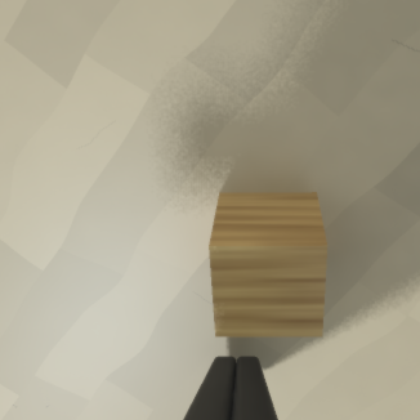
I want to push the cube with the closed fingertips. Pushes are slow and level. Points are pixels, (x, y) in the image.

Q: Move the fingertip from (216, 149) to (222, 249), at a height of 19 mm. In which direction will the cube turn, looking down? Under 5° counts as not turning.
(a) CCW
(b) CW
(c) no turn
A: a
